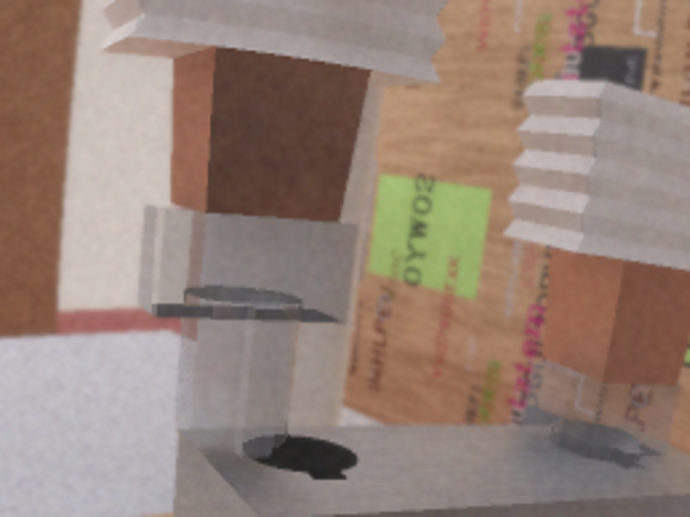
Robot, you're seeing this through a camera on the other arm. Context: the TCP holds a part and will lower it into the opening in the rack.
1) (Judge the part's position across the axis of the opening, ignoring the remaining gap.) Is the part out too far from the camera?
No
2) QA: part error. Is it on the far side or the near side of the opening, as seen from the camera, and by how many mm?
Near side, 5 mm
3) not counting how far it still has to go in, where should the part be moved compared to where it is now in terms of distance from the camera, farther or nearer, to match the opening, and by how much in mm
farther, 5 mm
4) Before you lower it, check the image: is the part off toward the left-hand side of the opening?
Yes
